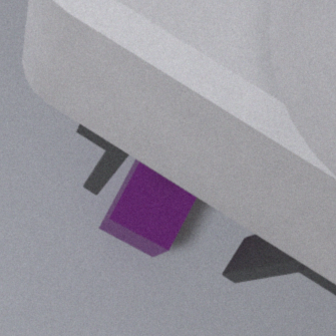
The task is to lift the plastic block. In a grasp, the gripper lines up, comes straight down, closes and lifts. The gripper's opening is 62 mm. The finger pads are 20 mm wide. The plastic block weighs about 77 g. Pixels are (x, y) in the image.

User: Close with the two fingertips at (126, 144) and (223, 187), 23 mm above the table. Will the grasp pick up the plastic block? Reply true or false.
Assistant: true
